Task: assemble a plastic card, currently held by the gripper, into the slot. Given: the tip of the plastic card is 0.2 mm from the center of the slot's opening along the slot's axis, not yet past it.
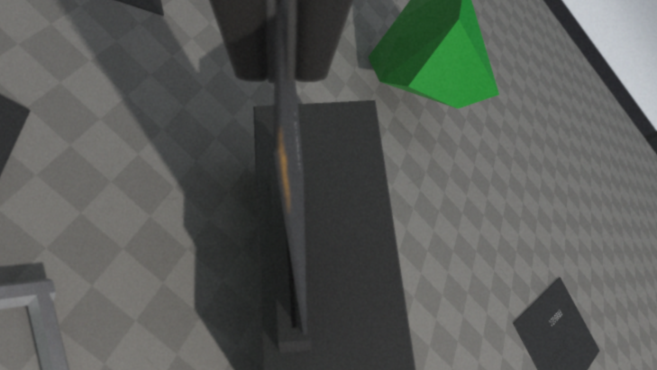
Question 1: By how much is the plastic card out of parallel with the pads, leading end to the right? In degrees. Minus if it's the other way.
5
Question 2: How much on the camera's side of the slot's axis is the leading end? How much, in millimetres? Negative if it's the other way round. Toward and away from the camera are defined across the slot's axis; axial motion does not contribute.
2.3
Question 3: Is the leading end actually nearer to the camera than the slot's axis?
Yes
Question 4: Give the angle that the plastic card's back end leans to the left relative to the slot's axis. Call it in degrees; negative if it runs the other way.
3
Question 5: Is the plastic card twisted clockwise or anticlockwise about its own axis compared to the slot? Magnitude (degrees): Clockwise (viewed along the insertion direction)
Clockwise, 3 degrees
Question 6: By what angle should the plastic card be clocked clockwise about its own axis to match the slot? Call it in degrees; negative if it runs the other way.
-3
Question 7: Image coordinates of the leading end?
(303, 246)
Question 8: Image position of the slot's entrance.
(288, 239)
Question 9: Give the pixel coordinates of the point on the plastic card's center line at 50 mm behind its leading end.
(292, 145)
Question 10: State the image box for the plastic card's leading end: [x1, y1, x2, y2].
[300, 172, 306, 330]
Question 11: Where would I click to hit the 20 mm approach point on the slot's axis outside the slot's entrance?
(287, 205)
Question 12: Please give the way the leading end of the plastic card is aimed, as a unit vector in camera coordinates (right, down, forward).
[0.05, 0.44, 0.90]
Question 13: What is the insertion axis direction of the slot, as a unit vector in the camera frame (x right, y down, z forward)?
[0.00, 0.44, 0.90]
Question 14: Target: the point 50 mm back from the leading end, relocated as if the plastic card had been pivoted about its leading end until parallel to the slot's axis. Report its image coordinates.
(303, 144)
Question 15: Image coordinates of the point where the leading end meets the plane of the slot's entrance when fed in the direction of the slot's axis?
(303, 246)
